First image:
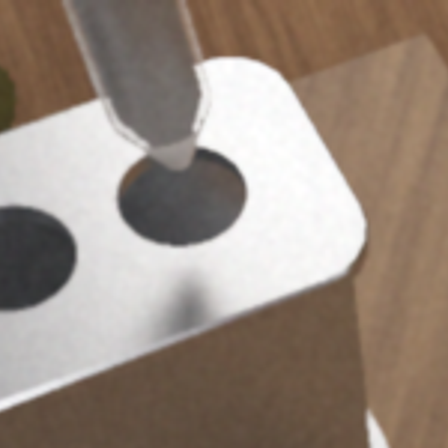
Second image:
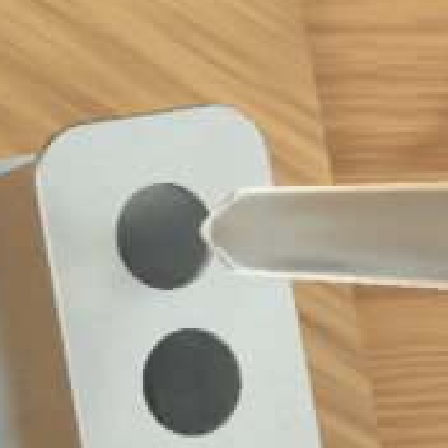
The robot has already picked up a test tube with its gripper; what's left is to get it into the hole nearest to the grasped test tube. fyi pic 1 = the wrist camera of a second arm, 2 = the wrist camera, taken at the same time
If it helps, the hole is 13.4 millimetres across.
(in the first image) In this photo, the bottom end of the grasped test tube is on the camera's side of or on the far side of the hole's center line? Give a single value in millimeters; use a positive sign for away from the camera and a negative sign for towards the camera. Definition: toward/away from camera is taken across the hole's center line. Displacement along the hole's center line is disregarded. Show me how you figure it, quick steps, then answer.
The first image: tip at (178, 159), hole at (182, 194)
The second image: tip at (209, 230), hole at (165, 236)
Let g be the gap along the axis, d the offset away from the first image's camera, and s the offset to the right in the first image
s ≈ 0.3 mm
In the first image it looks 3.4 mm out along the axis: 0.66 g + 0.75 d = 3.4
In the second image it looks 5.2 mm out along the axis: 0.4 g - 0.88 d + 0.24 s = 5.2
Solving: g = 7.8 mm, d = -2.3 mm
=> -2.3
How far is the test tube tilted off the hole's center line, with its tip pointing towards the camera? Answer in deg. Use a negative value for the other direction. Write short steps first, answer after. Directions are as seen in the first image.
Tip at (178, 159)
20 mm back along its center line: (132, 26)
If it were straight, that would be at (147, 4)
The difference has a component of 17.7 px towards the camera
At about 8.38 px/mm, that's 17.7 / 8.38 = 2.1 mm
Its tail end leans asin(2.1 / 20) = 6° that way, so its tip points away from the camera
=> -6
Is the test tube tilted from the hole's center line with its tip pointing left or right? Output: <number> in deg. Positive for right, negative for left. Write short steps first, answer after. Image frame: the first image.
Tip at (178, 159)
20 mm back along its center line: (132, 26)
If it were straight, that would be at (147, 4)
The difference has a component of 18.7 px left
At about 11.25 px/mm, that's 18.7 / 11.25 = 1.7 mm
Its tail end leans asin(1.7 / 20) = 5° that way, so its tip points right
=> 5
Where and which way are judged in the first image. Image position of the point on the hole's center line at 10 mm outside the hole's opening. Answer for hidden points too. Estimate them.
(168, 125)
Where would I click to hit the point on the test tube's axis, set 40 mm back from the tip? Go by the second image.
(415, 234)
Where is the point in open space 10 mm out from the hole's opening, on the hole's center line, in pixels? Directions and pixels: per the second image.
(199, 229)
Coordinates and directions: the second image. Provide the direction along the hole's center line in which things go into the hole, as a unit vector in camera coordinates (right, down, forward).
[-0.29, 0.09, 0.95]
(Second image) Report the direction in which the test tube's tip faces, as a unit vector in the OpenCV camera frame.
[-0.38, 0.00, 0.92]
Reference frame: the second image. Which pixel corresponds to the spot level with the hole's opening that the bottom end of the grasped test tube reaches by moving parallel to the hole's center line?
(183, 235)
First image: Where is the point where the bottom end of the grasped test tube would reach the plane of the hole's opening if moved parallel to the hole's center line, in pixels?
(188, 212)
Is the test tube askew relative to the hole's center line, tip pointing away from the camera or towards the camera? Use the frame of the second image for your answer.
Towards
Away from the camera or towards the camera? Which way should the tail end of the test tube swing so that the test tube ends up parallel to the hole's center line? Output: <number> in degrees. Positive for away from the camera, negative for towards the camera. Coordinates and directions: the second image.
-5
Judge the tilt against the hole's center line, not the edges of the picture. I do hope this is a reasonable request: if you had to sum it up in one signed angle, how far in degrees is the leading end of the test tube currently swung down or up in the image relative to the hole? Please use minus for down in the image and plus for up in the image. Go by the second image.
+6°
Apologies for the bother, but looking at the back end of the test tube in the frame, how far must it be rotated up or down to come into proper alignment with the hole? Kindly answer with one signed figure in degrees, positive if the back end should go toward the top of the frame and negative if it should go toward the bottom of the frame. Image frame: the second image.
+6°
